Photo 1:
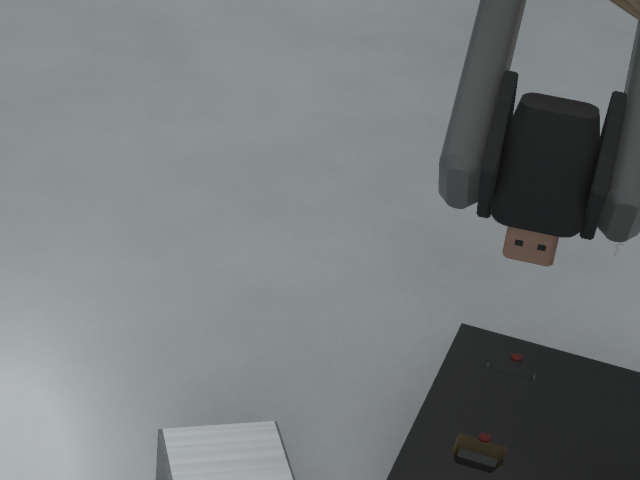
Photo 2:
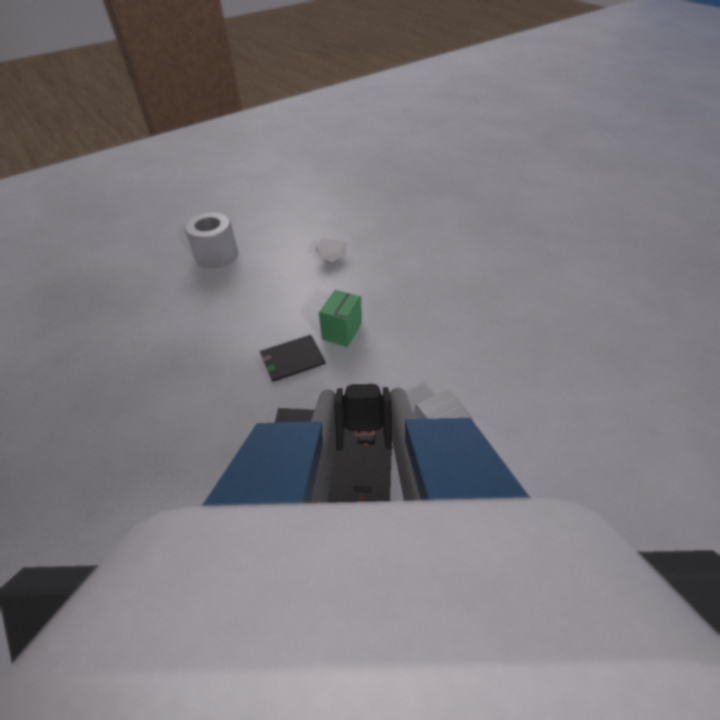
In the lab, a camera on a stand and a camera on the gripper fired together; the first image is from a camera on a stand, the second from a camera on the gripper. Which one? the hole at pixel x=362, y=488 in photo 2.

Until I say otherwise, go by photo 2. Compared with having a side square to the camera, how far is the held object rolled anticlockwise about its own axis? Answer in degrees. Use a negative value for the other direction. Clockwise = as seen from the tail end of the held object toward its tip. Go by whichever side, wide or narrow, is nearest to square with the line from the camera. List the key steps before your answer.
Across its tip, its midline runs from (353, 434) to (374, 433)
Square to the camera, that would run from (353, 434) to (374, 433)
So it's rolled about 0°
Answer: 0

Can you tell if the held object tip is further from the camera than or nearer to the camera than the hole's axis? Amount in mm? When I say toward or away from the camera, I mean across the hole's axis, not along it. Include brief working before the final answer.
Photo 2: tip at (363, 433), hole at (362, 488)
Photo 1: tip at (527, 259), hole at (511, 371)
Let g be the gap along the axis, d the offset away from photo 2's camera, and s the offset to the right in photo 2
s ≈ 1.3 mm
In photo 2 it looks 20.5 mm out along the axis: 0.44 g + 0.9 d - 0.01 s = 20.5
In photo 1 it looks 18.1 mm out along the axis: 0.82 g - 0.57 d = 18.1
Solving: g = 28.3 mm, d = 9.0 mm
Answer: 9.0 mm further
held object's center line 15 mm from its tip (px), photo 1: (544, 177)
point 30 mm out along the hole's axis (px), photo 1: (542, 225)
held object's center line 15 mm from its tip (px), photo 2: (363, 411)
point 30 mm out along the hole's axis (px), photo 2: (361, 452)
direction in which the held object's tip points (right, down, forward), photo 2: [0.02, 0.66, 0.75]
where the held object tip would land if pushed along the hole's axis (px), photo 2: (364, 469)
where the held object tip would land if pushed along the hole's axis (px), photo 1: (497, 398)
